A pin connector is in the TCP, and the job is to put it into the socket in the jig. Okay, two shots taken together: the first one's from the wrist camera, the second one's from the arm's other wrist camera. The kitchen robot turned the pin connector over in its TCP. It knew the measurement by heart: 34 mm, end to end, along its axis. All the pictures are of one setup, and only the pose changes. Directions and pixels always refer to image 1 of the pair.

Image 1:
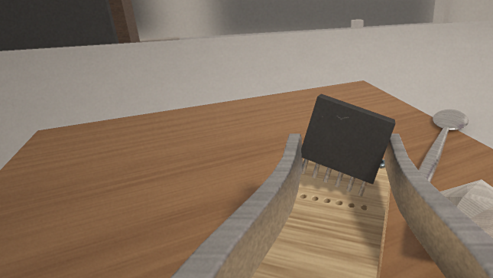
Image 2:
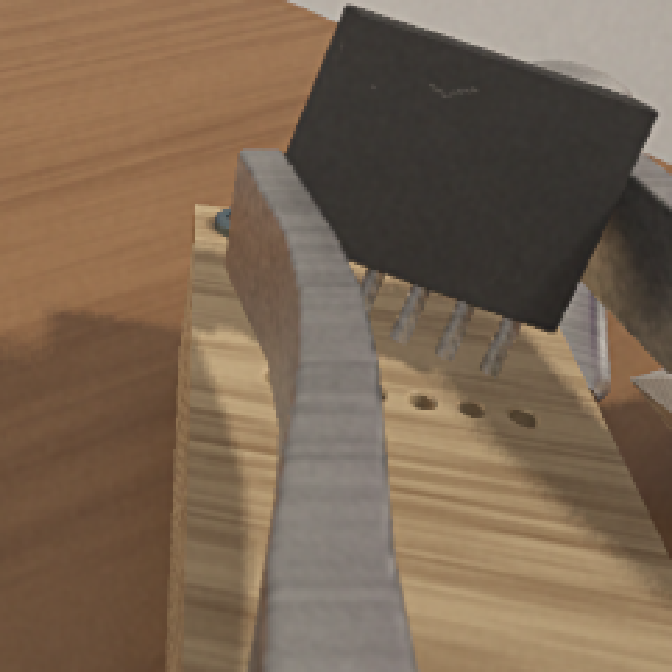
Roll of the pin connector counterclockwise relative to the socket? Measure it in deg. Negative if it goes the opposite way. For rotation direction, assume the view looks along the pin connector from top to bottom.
3
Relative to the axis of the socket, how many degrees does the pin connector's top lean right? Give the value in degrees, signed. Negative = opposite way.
17
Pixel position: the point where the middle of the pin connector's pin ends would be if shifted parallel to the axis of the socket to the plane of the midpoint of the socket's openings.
(331, 192)
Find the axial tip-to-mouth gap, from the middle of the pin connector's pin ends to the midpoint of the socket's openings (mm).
5 mm

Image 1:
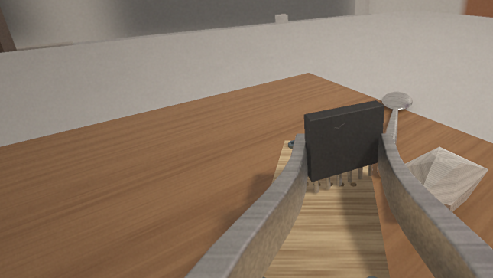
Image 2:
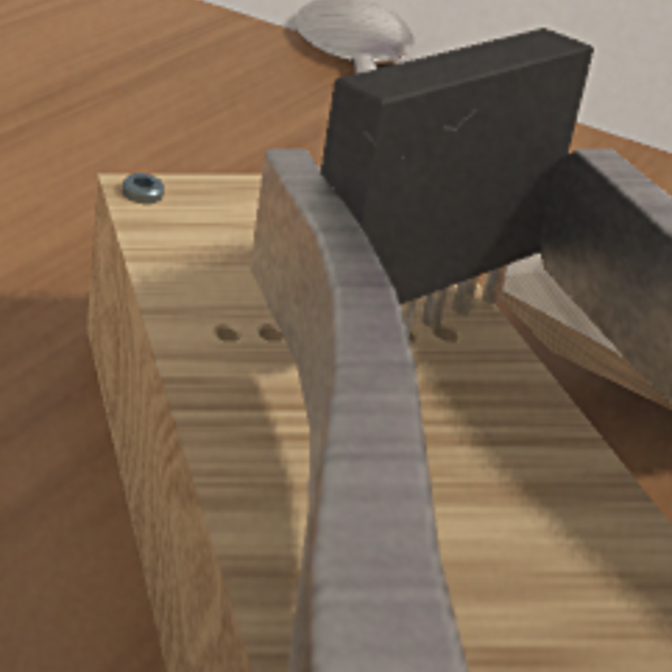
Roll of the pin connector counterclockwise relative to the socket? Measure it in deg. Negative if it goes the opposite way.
26
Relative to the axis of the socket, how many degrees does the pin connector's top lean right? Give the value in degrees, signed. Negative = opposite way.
0
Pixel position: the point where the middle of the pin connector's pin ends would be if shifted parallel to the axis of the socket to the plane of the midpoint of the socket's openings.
(344, 184)
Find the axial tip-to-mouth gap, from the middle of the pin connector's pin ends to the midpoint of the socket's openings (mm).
1 mm

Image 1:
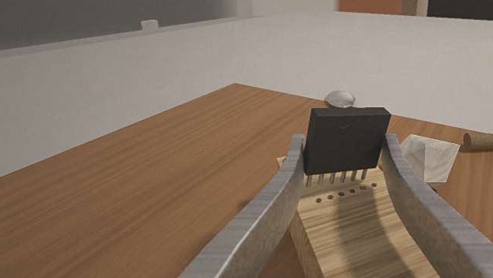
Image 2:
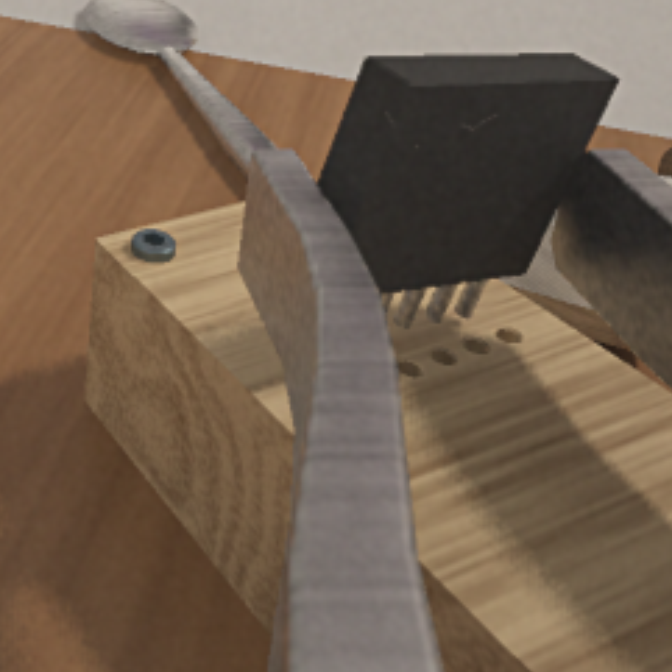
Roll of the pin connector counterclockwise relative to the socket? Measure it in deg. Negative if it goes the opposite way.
0
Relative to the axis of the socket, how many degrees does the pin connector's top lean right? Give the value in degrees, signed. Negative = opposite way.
11
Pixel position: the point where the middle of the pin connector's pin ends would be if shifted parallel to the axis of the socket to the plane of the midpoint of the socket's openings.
(336, 188)
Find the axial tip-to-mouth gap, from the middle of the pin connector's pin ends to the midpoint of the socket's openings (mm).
3 mm

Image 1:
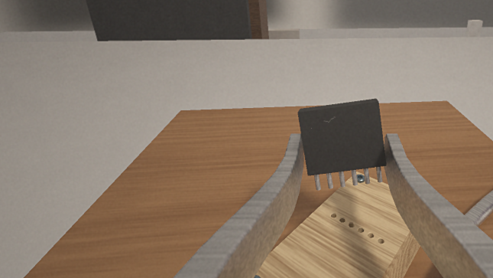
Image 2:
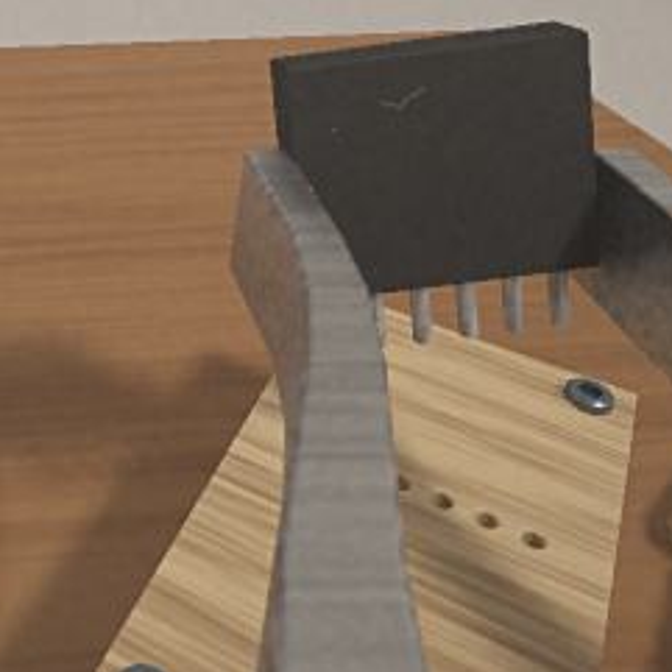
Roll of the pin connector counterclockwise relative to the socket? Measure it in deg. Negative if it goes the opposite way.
36
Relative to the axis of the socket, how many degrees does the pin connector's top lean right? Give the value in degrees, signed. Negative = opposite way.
-9
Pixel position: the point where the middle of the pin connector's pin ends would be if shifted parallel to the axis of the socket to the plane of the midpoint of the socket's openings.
(348, 236)
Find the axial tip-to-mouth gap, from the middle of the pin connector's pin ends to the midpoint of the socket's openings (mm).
27 mm

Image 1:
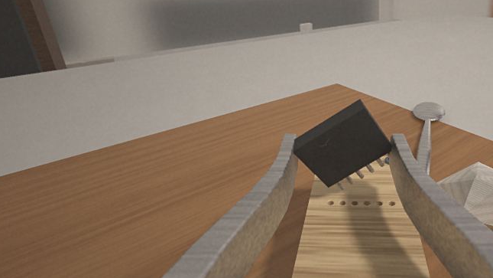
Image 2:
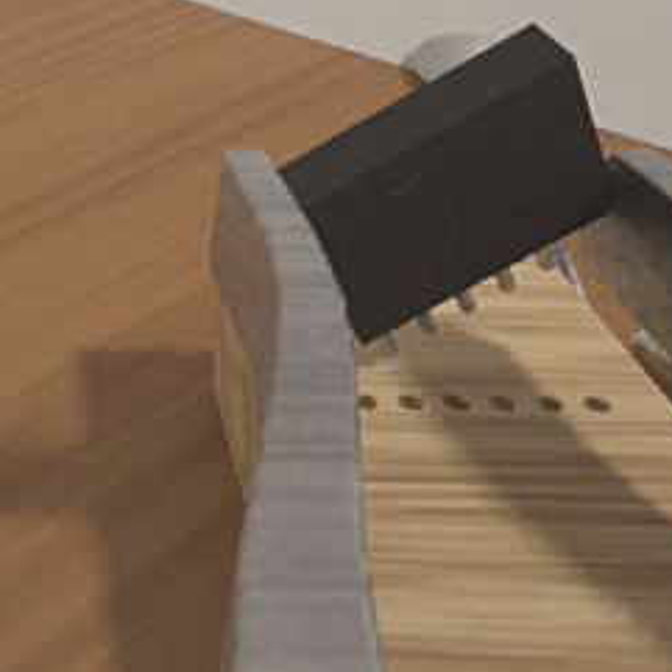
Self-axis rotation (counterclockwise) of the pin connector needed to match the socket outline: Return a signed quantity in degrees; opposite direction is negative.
-11
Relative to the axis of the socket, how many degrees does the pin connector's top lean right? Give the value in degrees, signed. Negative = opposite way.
-27
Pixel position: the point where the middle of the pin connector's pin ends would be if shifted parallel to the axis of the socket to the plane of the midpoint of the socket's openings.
(367, 190)
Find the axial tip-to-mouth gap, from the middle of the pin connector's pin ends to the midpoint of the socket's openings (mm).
9 mm

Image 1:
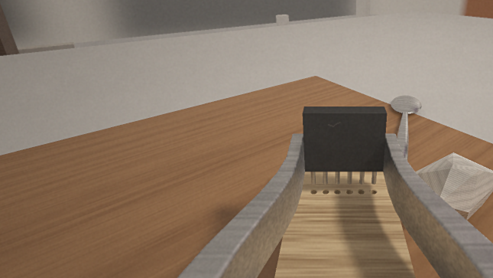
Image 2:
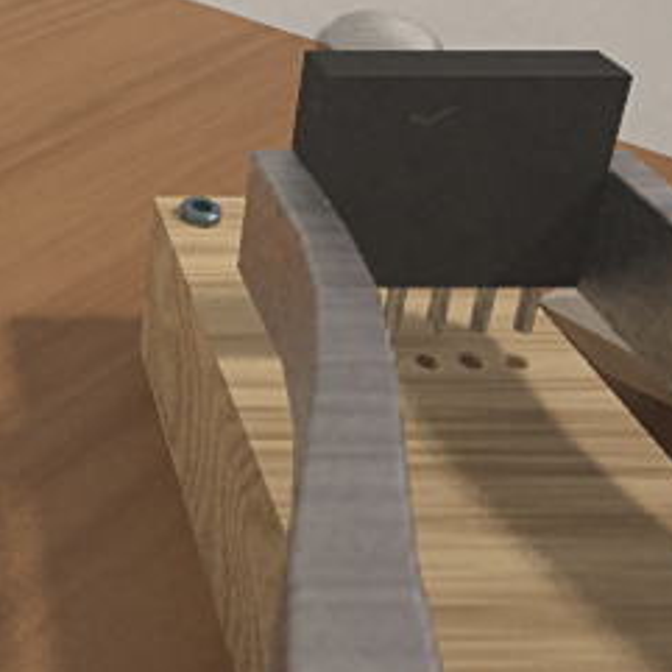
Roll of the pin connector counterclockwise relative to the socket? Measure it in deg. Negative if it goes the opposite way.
0
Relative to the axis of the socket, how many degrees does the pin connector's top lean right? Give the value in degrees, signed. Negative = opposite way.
0
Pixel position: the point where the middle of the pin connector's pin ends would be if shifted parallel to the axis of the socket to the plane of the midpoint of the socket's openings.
(343, 191)
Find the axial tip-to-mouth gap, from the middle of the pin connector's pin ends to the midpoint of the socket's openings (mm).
4 mm
